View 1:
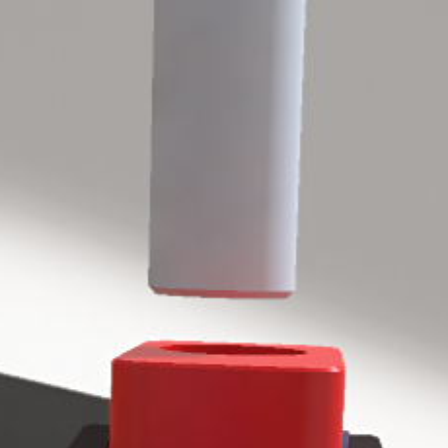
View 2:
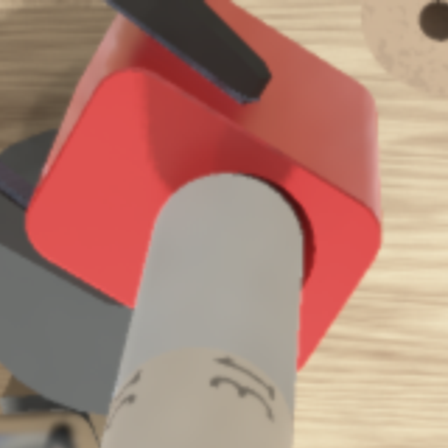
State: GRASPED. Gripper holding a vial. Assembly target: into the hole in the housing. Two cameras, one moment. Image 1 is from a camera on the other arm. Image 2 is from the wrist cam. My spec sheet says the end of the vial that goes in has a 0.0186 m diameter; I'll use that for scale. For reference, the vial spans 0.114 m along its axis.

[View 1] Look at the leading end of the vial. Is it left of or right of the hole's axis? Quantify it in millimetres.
left, 2 mm

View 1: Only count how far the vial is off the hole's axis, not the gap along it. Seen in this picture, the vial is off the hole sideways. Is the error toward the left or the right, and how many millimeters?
Toward the left, 2 mm

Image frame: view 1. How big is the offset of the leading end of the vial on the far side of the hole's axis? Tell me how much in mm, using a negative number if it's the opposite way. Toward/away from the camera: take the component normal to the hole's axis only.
-2

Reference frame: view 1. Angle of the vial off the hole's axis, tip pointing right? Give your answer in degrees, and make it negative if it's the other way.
0.0
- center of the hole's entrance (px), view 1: (233, 349)
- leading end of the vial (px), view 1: (221, 296)
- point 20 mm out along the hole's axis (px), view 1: (238, 192)
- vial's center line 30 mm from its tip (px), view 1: (228, 51)
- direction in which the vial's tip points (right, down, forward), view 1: [-0.03, 0.99, 0.17]
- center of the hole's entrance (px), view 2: (239, 248)
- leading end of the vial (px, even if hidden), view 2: (227, 246)
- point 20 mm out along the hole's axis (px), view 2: (231, 305)
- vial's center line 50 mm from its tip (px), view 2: (203, 409)
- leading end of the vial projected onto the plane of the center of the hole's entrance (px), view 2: (230, 227)
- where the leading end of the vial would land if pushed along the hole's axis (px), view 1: (219, 350)

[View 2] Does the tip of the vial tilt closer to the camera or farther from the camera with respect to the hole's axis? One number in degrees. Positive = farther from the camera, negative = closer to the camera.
0.0

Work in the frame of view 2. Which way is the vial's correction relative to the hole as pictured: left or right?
Right

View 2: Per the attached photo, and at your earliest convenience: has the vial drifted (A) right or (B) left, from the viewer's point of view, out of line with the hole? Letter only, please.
B
